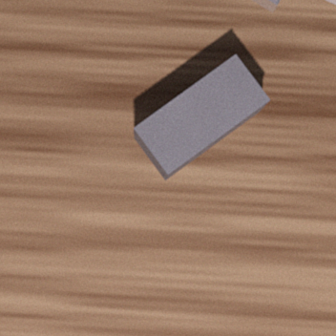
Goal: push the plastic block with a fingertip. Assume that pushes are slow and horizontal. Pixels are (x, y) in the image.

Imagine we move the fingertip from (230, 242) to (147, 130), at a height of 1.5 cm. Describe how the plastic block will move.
It slides, and turns clockwise by about 55° (seen from above).
